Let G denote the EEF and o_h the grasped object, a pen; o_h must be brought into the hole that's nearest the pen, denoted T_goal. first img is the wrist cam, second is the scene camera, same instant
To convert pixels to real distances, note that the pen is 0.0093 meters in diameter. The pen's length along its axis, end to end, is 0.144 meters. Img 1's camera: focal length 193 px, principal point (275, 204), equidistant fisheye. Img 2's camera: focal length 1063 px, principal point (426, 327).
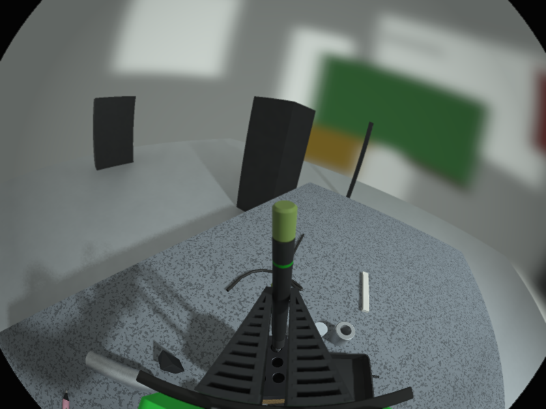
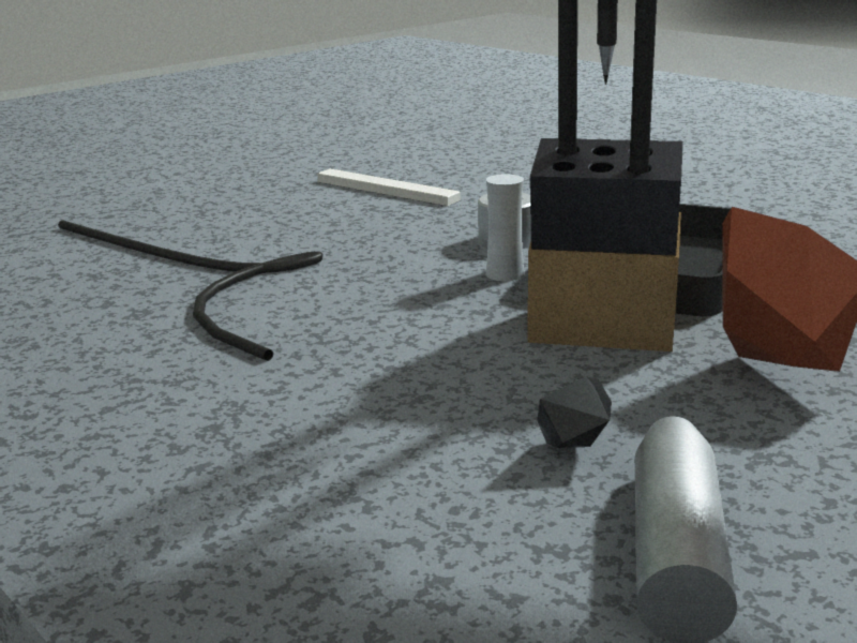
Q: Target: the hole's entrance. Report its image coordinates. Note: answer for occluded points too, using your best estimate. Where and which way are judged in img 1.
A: (277, 362)
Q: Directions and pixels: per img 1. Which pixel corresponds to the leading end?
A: (278, 351)
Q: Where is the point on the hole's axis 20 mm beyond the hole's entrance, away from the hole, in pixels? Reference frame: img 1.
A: (277, 356)
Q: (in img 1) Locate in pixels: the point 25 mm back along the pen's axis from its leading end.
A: (278, 342)
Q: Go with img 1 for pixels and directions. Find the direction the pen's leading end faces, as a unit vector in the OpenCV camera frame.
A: [-0.01, 0.89, 0.45]
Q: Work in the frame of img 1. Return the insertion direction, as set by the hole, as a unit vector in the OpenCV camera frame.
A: [0.00, 0.89, 0.45]
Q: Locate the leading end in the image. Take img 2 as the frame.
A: (605, 84)
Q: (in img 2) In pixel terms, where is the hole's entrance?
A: (603, 150)
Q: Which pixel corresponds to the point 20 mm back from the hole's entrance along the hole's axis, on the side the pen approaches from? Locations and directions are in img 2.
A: (604, 113)
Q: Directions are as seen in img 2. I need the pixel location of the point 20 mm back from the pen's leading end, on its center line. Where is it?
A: (606, 43)
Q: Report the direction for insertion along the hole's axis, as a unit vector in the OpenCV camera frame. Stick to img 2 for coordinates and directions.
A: [0.07, 0.82, 0.57]
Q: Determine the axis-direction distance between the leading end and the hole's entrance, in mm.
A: 35.0
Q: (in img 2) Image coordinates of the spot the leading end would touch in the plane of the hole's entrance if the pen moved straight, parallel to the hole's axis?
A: (604, 150)
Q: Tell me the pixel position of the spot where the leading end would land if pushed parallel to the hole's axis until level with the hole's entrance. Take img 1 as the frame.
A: (277, 362)
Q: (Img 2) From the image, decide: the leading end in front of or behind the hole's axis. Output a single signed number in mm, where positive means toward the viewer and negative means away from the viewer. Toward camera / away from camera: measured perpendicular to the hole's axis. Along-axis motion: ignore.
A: -0.1
